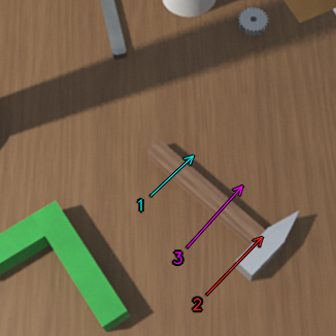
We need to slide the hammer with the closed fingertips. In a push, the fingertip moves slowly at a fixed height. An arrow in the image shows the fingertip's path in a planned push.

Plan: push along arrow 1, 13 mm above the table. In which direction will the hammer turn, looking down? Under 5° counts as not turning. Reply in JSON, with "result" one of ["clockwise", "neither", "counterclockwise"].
{"result": "clockwise"}
